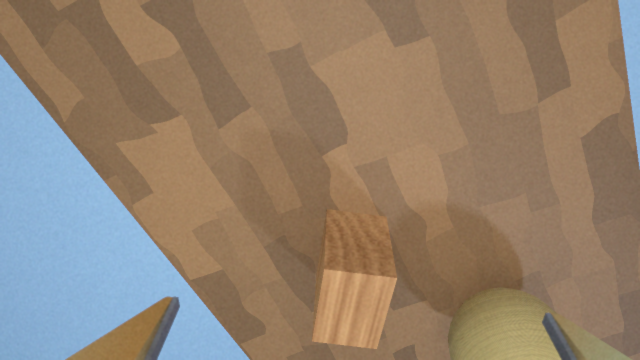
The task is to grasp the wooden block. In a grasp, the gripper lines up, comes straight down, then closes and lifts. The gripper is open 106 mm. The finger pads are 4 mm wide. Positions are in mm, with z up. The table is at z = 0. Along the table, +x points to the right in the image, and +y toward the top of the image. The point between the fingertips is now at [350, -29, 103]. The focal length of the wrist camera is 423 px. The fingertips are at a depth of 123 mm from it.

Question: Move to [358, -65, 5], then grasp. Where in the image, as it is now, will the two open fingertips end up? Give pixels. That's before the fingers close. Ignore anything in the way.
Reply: [264, 213] and [462, 221]

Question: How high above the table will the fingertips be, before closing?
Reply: 5 mm

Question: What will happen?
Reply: It's held firmly, and lifts cleanly.
